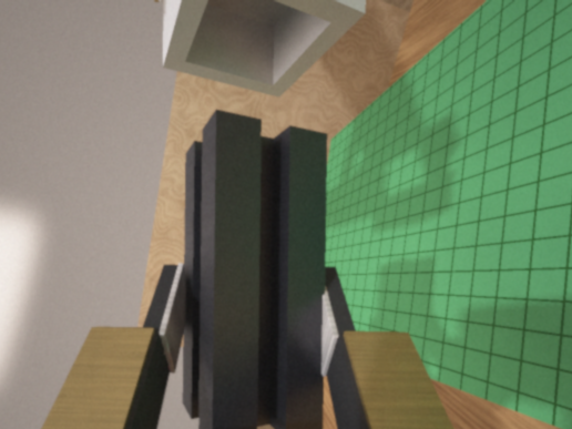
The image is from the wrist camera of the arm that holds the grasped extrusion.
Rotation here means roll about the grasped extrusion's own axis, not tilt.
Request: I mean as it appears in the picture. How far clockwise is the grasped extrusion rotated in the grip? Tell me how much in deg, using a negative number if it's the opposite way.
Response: 24.3
